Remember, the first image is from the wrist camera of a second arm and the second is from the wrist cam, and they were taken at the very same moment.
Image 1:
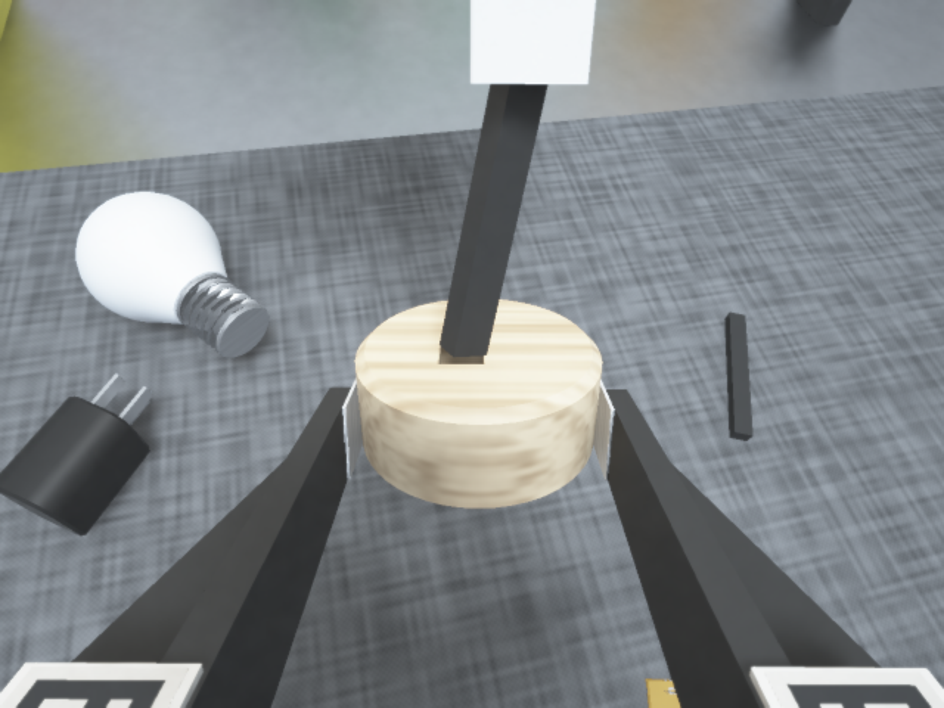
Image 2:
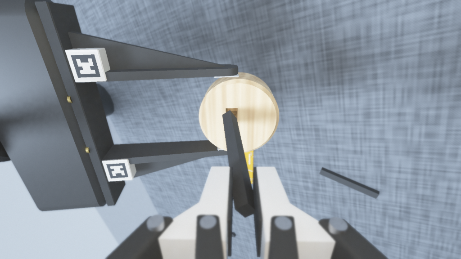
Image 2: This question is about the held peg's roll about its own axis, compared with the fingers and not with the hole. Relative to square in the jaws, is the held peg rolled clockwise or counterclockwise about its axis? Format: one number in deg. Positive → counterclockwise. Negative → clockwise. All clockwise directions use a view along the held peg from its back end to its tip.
31

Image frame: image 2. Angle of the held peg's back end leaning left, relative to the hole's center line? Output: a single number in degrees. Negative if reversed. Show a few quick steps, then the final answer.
Tip at (229, 116)
50 mm back along its center line: (240, 180)
If it were straight, that would be at (225, 163)
The difference has a component of 17.5 px right
At about 2.37 px/mm, that's 17.5 / 2.37 = 7.4 mm
Its back end leans asin(7.4 / 50) = 9° that way, so its tip points left
So: -9

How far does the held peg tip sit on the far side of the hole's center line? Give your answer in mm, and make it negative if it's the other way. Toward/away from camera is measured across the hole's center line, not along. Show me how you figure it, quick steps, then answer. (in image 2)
Image 2: tip at (229, 116), hole at (231, 115)
Image 1: tip at (463, 350), hole at (461, 354)
Let g be the gap along the axis, d the offset away from image 2's camera, and s the offset to the right in image 2
s ≈ -1.2 mm
In image 2 it looks 1.1 mm out along the axis: 0.38 g + 0.92 d + 0.01 s = 1.1
In image 1 it looks 0.9 mm out along the axis: 0.87 g - 0.06 d + 0.48 s = 0.9
Solving: g = 1.7 mm, d = 0.5 mm
So: 0.5

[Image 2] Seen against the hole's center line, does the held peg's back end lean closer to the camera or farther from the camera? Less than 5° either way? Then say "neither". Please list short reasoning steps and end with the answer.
Tip at (229, 116)
50 mm back along its center line: (240, 180)
If it were straight, that would be at (225, 163)
The difference has a component of 17.5 px farther from the camera
At about 1.92 px/mm, that's 17.5 / 1.92 = 9.1 mm
Its back end leans asin(9.1 / 50) = 10° that way, so its tip points closer to the camera
So: farther

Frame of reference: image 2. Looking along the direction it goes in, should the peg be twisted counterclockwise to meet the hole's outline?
No.

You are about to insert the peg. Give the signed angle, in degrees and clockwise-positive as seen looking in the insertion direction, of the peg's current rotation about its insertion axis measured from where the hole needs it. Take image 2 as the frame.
-32°
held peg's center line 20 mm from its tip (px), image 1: (483, 252)
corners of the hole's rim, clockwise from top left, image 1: (440, 346), (483, 346), (483, 363), (438, 363)
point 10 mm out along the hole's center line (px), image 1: (461, 309)
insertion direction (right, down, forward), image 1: [-0.01, 0.88, 0.47]
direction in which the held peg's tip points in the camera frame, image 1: [-0.20, 0.92, 0.34]
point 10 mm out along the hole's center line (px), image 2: (231, 121)
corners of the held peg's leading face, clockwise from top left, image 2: (222, 114), (230, 109), (236, 118), (228, 123)
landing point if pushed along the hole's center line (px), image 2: (229, 115)
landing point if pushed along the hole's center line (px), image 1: (463, 358)

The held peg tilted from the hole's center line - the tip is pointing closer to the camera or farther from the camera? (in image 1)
closer

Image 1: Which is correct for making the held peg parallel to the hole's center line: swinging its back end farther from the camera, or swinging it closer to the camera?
closer
